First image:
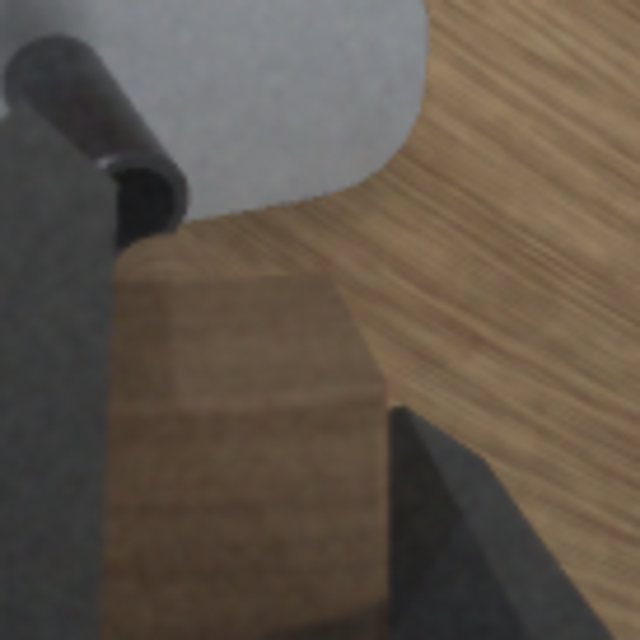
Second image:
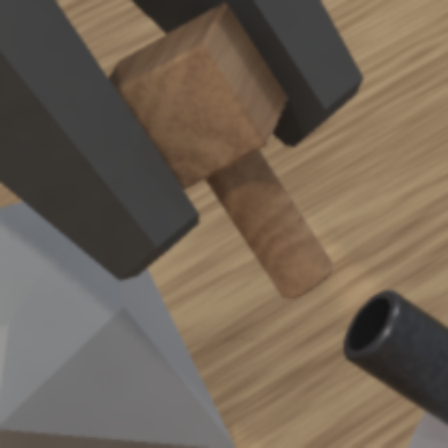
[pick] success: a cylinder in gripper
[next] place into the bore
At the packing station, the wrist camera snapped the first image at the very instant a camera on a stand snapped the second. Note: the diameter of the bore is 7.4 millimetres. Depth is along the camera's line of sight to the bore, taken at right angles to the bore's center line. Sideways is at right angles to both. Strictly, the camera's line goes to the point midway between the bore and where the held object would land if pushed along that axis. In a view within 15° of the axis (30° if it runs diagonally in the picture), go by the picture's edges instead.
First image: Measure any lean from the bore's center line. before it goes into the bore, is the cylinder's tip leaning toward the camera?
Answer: no

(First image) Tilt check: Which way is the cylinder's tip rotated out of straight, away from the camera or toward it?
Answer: The tip is rotated 22° away from the camera.

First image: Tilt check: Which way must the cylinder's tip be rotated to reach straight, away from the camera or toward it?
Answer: The tip must be rotated 22° toward the camera.

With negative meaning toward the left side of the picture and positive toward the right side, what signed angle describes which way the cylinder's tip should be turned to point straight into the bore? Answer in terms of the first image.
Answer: -9°

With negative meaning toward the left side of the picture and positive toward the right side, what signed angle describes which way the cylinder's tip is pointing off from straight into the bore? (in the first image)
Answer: +9°

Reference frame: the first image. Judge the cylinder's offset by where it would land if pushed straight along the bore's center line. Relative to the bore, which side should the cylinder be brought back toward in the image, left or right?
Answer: Right

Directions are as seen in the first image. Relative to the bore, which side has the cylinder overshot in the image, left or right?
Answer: Left
